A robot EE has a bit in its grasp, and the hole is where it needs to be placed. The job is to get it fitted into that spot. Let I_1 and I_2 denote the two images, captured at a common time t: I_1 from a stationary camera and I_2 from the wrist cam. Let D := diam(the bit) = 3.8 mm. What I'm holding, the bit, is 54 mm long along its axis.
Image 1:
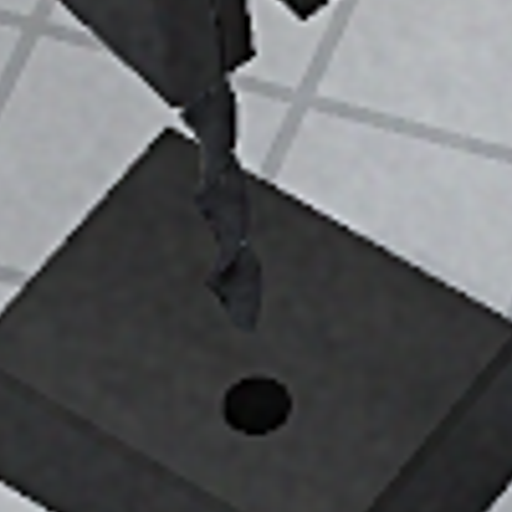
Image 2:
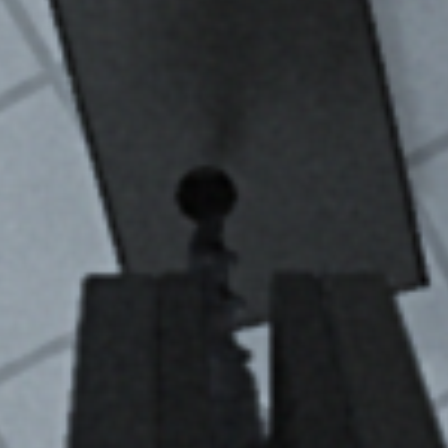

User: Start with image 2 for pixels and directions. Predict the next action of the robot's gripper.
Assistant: It's lined up and straight, so slide it straight in.
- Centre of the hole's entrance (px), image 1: (257, 405)
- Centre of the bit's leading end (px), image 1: (239, 311)
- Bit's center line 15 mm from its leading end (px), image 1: (219, 183)
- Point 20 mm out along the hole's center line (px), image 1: (231, 242)
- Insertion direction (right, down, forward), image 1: [0.02, 0.51, 0.86]
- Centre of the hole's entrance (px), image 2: (206, 195)
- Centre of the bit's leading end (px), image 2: (210, 234)
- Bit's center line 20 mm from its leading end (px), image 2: (220, 330)
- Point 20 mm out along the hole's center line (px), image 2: (214, 277)
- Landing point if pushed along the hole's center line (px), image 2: (206, 190)
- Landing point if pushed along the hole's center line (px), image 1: (253, 402)
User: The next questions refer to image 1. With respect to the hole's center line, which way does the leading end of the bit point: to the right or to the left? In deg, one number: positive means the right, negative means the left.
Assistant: 0
